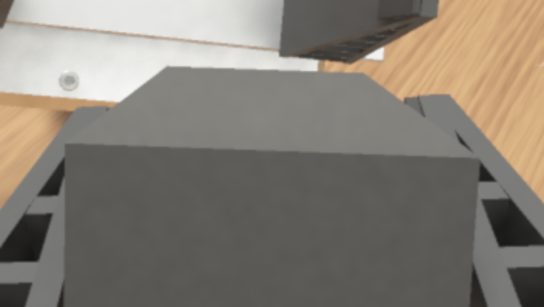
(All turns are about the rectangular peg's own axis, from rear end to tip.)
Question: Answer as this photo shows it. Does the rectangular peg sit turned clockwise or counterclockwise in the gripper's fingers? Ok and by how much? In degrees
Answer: clockwise, 4°

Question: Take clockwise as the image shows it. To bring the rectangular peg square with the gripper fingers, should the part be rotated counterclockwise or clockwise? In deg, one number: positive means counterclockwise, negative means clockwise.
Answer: +4

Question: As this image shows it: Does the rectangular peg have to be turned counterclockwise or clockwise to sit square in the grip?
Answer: counterclockwise
